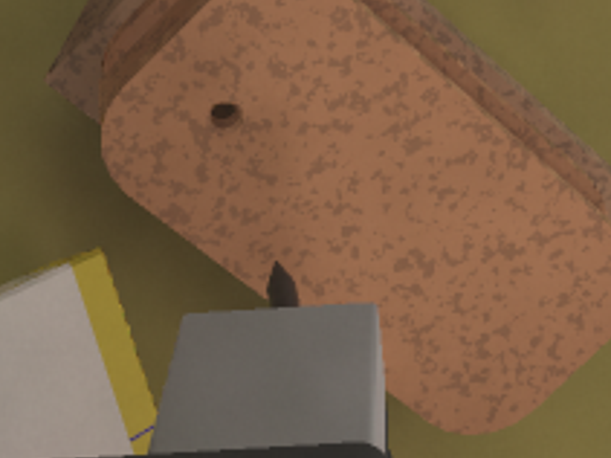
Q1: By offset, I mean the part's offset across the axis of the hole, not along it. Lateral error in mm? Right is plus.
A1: 2.6 mm
